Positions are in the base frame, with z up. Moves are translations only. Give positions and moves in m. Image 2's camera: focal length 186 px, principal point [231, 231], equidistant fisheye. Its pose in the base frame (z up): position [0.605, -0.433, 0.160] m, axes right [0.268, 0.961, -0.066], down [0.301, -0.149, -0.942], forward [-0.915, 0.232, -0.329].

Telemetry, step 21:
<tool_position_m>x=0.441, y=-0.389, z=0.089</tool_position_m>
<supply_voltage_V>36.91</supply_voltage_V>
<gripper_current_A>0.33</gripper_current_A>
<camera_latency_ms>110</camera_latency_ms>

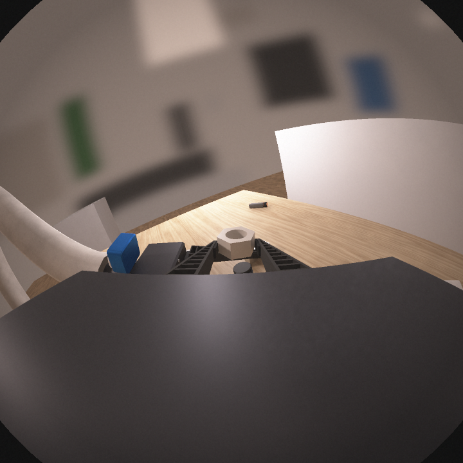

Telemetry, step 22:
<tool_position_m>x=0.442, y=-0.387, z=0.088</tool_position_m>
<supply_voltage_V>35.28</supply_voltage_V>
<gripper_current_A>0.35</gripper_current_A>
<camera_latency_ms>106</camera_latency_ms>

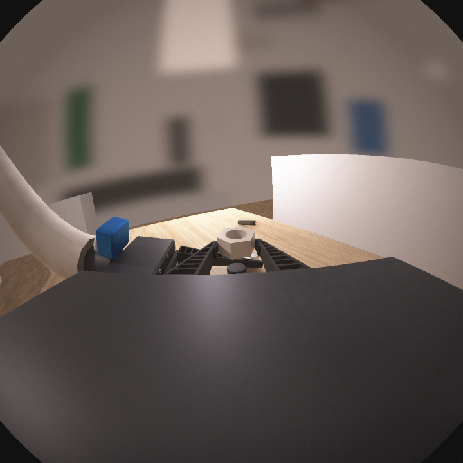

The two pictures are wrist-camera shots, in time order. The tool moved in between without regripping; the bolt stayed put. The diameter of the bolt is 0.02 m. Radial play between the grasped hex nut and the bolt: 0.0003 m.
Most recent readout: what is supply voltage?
35.28 V
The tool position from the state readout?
x=0.442, y=-0.387, z=0.088
